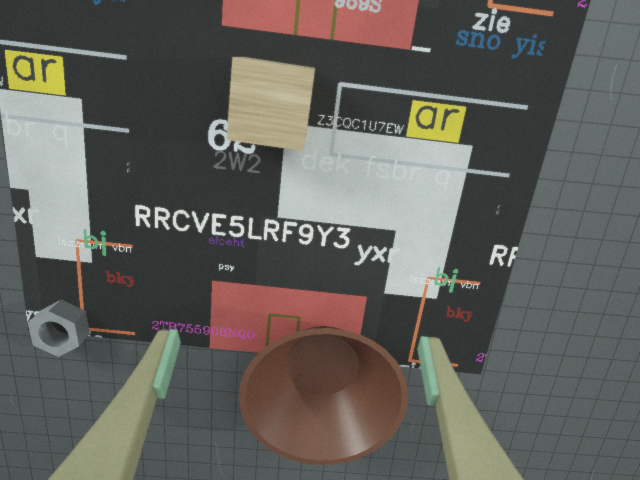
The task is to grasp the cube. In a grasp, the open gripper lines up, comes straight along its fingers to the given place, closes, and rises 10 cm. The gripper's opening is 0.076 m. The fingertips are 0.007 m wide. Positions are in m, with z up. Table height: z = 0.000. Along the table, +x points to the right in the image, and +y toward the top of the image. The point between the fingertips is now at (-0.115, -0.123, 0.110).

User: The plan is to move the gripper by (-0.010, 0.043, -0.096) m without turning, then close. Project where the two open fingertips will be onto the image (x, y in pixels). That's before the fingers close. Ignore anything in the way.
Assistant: (204, 145) and (364, 150)

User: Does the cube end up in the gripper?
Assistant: No.

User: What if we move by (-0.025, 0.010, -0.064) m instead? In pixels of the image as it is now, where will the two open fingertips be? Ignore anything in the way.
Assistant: (161, 234) and (335, 240)

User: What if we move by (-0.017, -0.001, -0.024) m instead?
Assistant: (151, 300) and (359, 306)
